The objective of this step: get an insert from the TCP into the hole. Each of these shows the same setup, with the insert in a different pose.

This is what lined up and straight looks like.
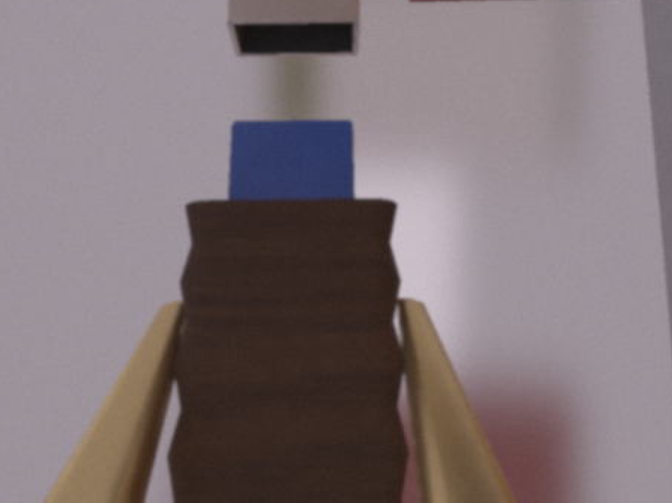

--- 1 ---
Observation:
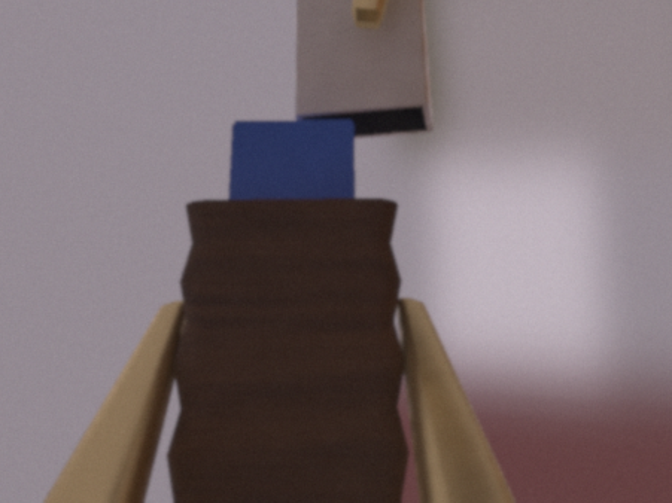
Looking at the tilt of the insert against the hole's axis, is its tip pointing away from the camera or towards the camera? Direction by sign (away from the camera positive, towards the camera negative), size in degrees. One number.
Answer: 0

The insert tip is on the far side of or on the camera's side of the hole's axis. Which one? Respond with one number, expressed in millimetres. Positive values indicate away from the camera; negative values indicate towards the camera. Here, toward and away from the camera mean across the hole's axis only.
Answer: -4.9

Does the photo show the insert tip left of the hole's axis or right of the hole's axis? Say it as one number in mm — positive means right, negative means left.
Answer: -14.7

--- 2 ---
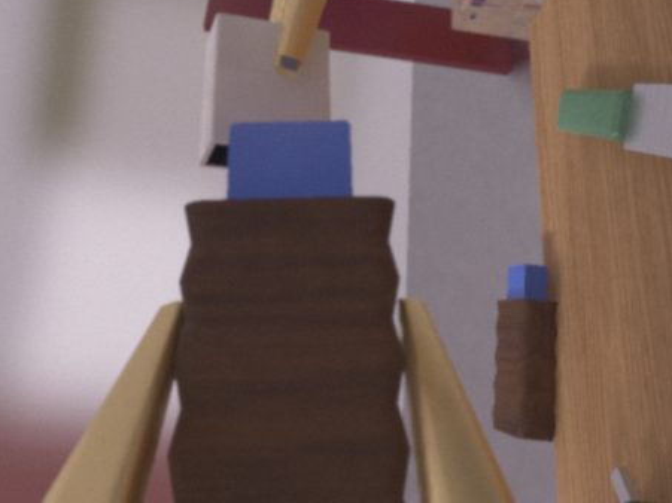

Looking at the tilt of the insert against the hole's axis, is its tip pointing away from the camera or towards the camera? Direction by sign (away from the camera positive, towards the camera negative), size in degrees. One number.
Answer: 0

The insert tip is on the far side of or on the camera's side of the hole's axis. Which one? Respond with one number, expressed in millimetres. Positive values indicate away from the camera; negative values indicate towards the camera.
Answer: -17.7

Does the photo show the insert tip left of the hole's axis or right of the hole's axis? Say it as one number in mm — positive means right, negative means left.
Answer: 5.7

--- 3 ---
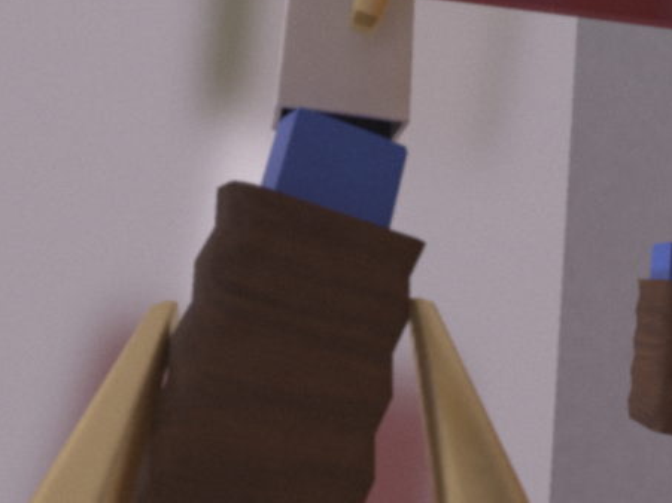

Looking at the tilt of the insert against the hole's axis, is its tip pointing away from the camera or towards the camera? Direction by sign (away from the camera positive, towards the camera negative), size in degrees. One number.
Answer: -4

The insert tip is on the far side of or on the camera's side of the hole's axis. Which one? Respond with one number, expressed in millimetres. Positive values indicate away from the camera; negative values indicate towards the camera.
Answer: -7.8

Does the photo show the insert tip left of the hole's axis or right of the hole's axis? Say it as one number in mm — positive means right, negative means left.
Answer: 1.2

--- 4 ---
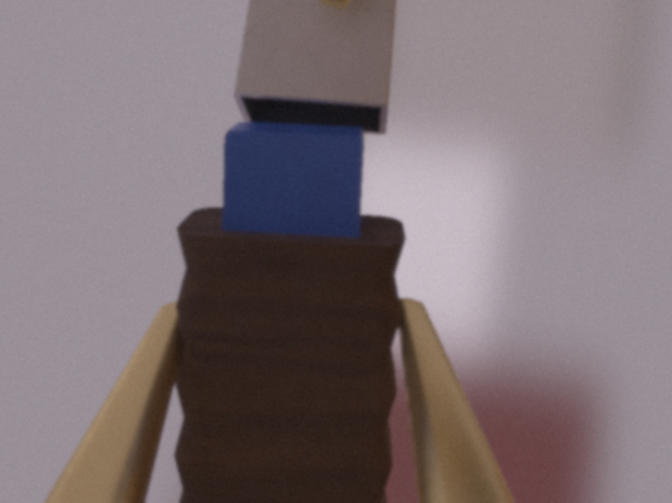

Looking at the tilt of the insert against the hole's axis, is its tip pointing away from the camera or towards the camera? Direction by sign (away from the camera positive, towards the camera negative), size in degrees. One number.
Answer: -28

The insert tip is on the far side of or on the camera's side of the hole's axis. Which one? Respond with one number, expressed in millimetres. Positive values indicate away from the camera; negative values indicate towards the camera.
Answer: -4.3

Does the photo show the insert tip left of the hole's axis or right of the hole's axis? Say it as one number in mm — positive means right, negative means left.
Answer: -2.4

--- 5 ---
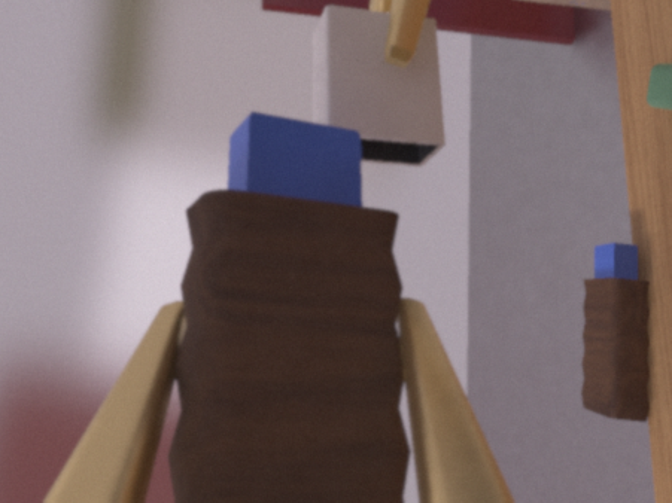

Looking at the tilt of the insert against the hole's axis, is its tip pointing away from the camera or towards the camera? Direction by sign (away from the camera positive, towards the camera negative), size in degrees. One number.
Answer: 0

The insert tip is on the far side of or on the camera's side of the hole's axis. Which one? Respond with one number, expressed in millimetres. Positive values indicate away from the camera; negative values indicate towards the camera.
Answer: -19.0

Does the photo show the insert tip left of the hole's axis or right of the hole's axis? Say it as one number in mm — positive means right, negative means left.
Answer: -17.7

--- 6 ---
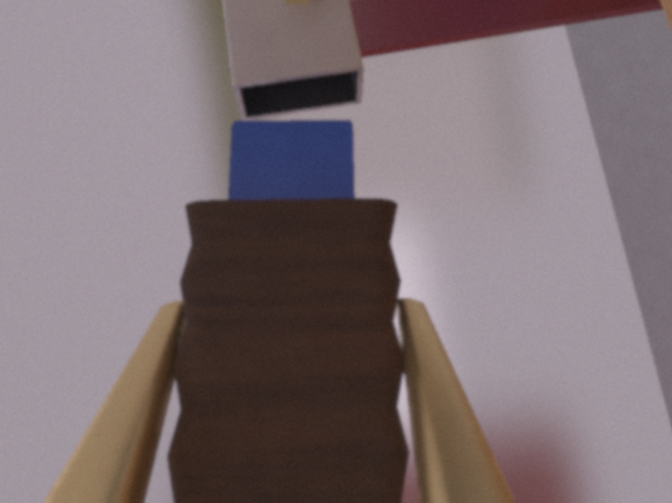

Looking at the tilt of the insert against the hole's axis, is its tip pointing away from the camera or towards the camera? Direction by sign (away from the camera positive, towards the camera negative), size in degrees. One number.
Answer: -5

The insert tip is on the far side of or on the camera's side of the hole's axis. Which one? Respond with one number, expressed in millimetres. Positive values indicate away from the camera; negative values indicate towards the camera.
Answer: -4.8

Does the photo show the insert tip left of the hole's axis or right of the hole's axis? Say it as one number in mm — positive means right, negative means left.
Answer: -2.6

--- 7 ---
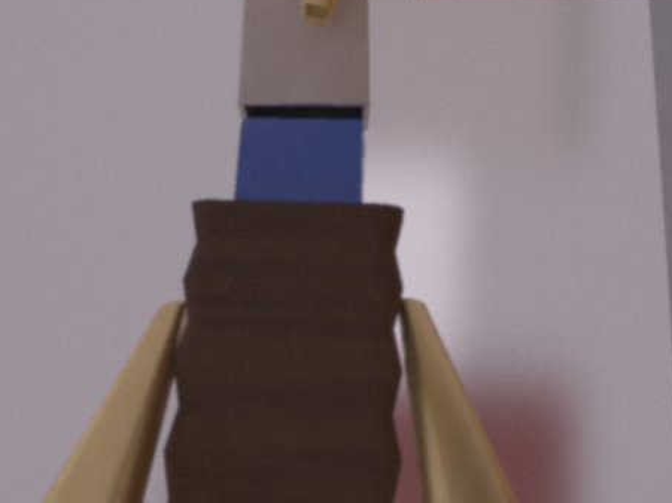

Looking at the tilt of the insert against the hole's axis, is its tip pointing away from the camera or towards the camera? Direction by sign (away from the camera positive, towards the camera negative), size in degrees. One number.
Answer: -2

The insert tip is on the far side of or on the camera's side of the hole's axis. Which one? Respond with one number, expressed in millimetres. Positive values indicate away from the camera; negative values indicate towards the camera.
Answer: -8.7

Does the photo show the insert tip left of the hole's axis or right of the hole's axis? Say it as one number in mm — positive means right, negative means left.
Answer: 0.1
